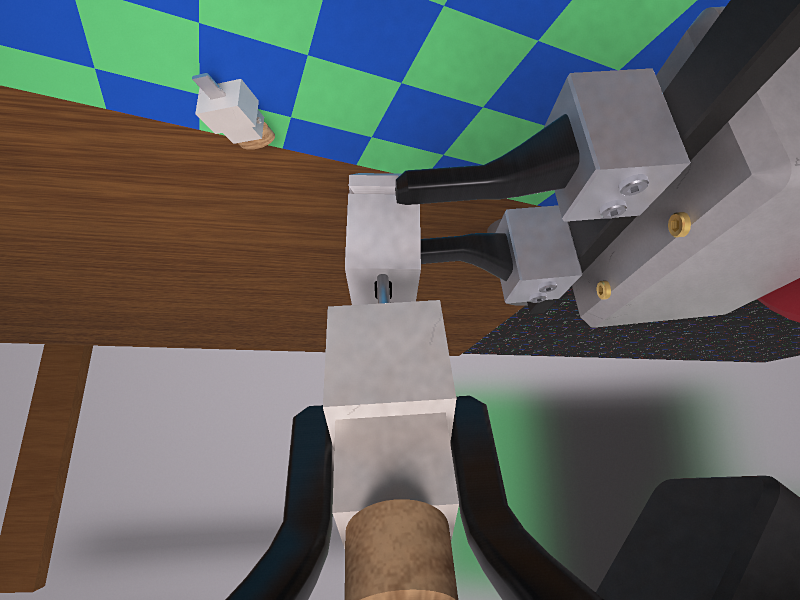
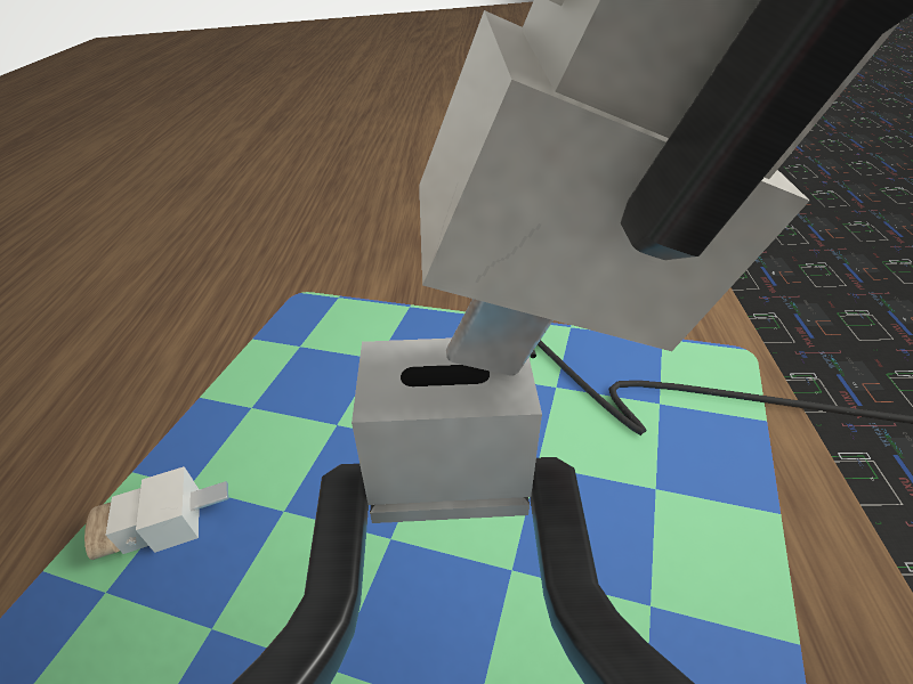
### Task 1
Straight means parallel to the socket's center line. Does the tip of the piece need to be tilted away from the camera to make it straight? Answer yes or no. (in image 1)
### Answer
no

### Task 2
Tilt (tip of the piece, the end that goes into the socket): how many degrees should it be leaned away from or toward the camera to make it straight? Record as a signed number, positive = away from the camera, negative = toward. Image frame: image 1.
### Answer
-22°

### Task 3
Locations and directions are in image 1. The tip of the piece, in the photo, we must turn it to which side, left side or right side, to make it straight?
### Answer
right

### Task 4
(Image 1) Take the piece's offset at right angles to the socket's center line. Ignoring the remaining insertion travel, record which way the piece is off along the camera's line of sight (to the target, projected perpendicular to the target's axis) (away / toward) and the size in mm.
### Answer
Toward, 4.8 mm
